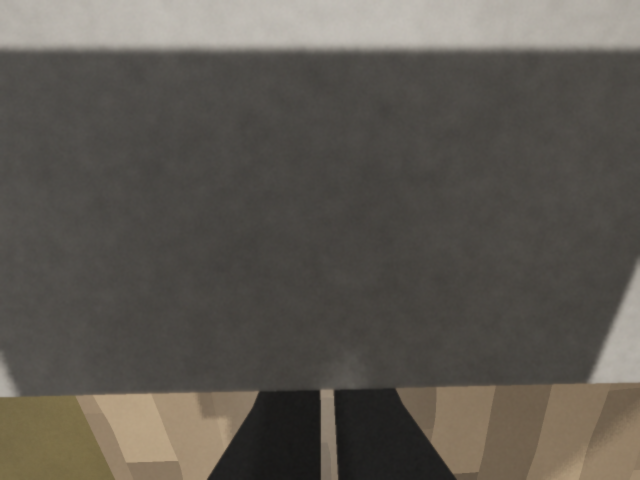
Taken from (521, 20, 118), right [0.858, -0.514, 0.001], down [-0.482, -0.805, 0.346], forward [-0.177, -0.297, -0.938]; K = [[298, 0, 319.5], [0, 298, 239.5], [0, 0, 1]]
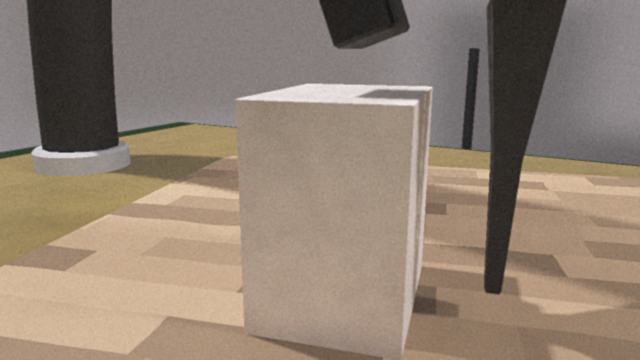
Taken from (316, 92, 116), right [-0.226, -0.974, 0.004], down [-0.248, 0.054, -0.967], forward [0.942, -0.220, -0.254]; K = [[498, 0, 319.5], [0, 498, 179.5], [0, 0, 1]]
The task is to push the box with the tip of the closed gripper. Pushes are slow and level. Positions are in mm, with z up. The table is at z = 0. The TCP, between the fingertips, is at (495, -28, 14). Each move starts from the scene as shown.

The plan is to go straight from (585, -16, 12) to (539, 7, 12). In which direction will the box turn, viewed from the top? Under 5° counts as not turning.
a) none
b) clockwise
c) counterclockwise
b

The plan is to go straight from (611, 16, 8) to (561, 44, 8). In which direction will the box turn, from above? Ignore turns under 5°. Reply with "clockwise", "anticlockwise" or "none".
anticlockwise

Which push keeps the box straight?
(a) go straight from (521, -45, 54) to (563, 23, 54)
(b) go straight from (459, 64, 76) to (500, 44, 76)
(b)

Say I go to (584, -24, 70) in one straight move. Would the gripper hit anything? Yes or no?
Yes

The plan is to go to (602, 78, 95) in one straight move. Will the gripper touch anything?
Yes

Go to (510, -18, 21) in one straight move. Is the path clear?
Yes
